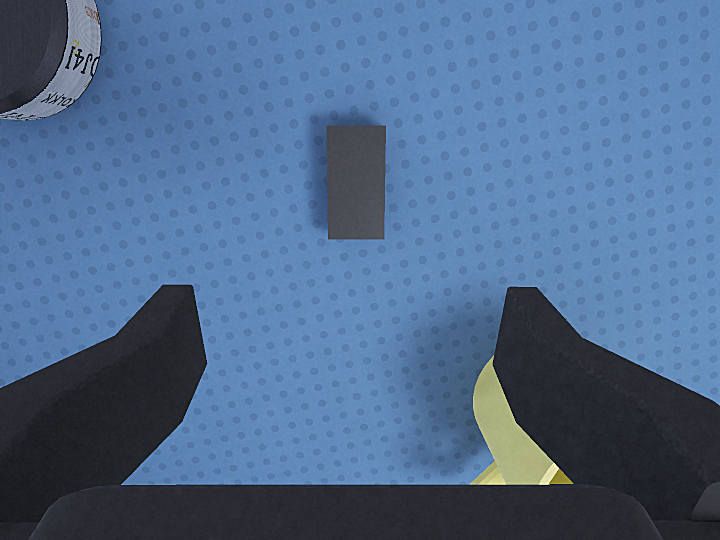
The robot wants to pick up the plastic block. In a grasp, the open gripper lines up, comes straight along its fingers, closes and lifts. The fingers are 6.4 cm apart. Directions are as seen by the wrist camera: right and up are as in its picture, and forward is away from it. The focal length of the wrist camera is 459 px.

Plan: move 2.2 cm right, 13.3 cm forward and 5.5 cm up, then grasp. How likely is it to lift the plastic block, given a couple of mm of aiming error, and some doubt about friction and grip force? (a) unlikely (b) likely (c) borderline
a
